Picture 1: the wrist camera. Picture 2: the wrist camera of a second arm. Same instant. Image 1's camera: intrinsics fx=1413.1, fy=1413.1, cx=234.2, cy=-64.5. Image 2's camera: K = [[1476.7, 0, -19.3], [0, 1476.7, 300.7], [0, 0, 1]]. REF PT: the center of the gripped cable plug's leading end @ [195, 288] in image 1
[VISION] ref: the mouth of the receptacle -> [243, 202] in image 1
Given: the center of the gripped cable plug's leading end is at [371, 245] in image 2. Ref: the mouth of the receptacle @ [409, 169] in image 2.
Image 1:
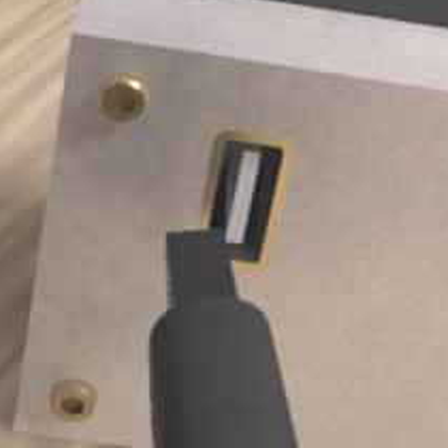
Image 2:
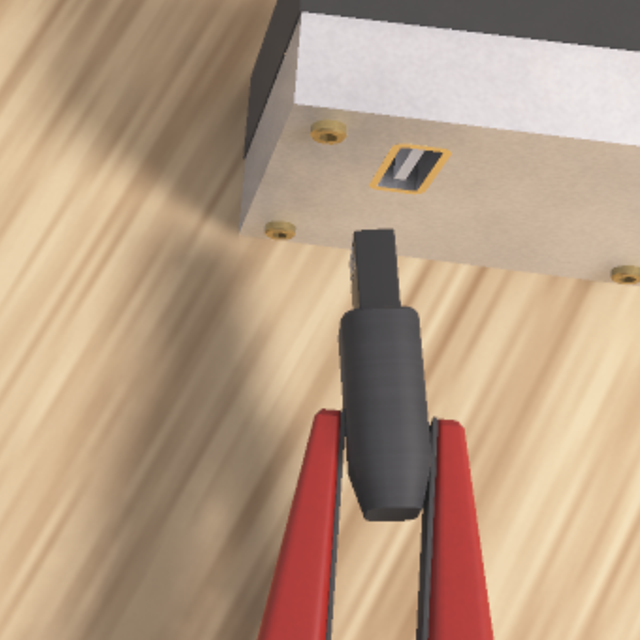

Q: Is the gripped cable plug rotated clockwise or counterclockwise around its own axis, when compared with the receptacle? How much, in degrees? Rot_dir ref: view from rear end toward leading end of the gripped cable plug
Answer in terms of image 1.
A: 10° counterclockwise
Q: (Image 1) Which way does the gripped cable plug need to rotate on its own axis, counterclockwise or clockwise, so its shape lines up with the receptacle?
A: clockwise
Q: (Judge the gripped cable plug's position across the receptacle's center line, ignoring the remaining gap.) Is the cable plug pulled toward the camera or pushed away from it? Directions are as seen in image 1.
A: pushed
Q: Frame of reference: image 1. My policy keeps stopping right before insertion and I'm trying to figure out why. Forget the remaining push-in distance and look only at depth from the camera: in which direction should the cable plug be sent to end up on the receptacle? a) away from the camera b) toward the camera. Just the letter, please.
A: b
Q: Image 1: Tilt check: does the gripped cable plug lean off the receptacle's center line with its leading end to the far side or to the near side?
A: near side
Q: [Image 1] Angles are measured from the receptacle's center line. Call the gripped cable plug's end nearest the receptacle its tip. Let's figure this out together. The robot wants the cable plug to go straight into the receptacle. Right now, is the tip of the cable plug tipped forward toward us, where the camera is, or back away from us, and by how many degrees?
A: Forward toward us, 2 degrees.
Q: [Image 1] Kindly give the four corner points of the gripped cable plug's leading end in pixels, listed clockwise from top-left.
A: [164, 230], [224, 225], [224, 343], [167, 348]
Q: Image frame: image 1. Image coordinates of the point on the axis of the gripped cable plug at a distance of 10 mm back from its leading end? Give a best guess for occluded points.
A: [208, 367]
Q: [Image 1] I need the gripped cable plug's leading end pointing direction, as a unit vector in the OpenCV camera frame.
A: [-0.13, -0.42, 0.90]
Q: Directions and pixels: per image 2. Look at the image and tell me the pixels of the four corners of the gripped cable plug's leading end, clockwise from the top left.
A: [353, 229], [394, 227], [387, 260], [349, 262]
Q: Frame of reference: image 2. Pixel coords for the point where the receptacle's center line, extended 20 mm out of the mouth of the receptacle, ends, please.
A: [401, 310]
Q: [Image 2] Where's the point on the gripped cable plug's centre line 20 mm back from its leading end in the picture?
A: [382, 391]
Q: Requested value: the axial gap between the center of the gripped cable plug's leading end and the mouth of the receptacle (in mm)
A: 10.5
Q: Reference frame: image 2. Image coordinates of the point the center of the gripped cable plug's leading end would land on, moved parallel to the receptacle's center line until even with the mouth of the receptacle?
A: [375, 173]
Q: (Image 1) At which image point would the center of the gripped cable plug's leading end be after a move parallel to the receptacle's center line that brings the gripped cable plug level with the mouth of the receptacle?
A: [198, 218]
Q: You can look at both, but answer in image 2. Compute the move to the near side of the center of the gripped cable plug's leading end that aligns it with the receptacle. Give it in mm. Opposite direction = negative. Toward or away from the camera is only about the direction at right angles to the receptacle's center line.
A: 1.6
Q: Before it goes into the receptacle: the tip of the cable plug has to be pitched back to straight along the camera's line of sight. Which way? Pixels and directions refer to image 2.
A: Away from the lens
